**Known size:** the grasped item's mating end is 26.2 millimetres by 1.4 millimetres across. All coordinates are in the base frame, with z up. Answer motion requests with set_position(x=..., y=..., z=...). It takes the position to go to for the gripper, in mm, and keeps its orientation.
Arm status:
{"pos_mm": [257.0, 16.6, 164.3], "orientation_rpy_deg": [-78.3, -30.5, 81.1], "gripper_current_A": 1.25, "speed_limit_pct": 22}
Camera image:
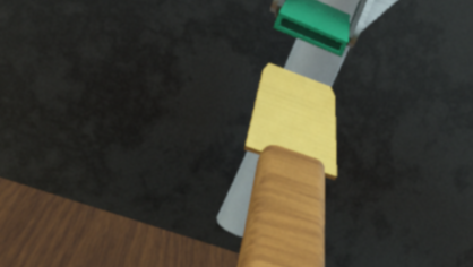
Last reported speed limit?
22%
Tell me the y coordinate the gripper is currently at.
16.6 mm
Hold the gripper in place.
set_position(x=257.0, y=16.6, z=164.3)
